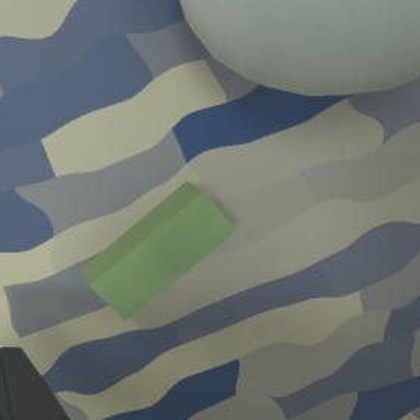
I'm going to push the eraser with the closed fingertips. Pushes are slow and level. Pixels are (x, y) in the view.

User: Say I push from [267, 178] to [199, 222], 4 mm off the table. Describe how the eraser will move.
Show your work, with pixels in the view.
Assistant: In the view, it goes mostly left.
The center of mass is at [155, 251].
The push's line passes through the center of mass.
Pushing left, through the center of mass, slides it with almost no turn.
Answer: It slides along with almost no turn.
